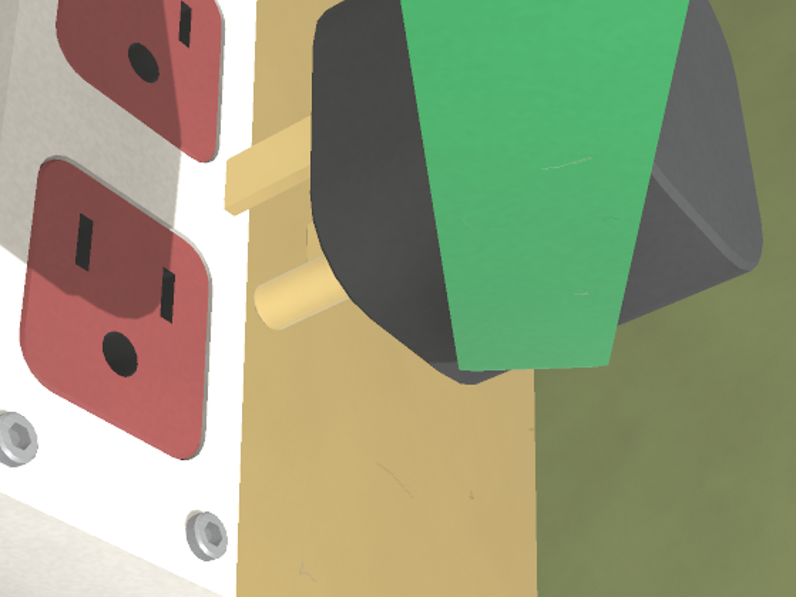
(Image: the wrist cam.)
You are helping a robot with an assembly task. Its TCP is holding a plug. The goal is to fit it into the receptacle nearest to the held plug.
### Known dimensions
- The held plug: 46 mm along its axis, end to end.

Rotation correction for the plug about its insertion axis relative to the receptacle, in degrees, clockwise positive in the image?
-2

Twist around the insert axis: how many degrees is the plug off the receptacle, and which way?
2°, clockwise

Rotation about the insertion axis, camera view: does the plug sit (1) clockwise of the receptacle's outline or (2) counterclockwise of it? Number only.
1

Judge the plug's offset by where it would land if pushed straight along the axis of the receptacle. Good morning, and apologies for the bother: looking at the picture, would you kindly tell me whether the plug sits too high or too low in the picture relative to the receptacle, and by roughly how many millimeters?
Too low, by 2.1 mm

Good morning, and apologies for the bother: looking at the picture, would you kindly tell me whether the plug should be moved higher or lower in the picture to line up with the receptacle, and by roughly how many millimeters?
Higher, by 2.1 mm

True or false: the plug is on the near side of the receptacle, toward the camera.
True

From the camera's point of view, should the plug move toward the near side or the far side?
Toward the far side.

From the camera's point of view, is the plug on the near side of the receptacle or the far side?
The near side.
